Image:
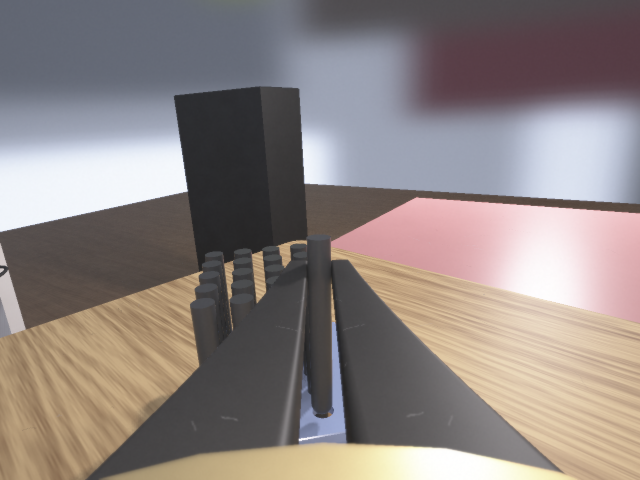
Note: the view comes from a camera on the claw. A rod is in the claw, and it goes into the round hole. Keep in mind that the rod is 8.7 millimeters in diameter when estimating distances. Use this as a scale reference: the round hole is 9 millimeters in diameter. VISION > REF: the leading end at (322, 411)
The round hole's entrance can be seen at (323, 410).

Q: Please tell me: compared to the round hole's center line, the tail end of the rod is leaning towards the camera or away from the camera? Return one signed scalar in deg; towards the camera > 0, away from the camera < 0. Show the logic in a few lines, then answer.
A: Leading end at (322, 411)
50 mm back along its center line: (319, 296)
If it were straight, that would be at (316, 299)
The difference has a component of 2.3 px away from the camera
At about 1.16 px/mm, that's 2.3 / 1.16 = 2.0 mm
Its tail end leans asin(2.0 / 50) = 2° that way, so its leading end points towards the camera
Final answer: -2

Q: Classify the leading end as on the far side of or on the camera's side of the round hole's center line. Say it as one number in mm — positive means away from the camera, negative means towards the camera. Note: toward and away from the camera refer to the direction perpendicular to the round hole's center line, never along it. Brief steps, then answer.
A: Leading end at (322, 411), round hole at (323, 410)
Gap along the axis ≈ 2.4 mm
Pushed straight in, it lands at (322, 416)
Its miss has a component of 5.9 px towards the camera
Scale that way ≈ 1.72 px/mm
Offset = 5.9 / 1.72 = 3.4 mm
Final answer: -3.4

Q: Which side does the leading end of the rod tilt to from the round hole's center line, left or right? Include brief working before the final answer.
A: Leading end at (322, 411)
50 mm back along its center line: (319, 296)
If it were straight, that would be at (316, 299)
The difference has a component of 4.0 px right
At about 2.69 px/mm, that's 4.0 / 2.69 = 1.5 mm
Its tail end leans asin(1.5 / 50) = 2° that way, so its leading end points left
Final answer: Left

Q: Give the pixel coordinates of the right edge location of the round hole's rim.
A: (333, 409)

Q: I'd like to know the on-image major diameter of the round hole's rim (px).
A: 22 px

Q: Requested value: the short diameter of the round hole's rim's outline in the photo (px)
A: 15 px

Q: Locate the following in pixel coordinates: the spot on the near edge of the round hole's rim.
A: (323, 418)

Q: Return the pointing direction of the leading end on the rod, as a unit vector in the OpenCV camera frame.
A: [0.02, 0.97, 0.26]

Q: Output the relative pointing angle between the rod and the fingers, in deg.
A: 90°

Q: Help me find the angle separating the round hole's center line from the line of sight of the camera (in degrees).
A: 50°
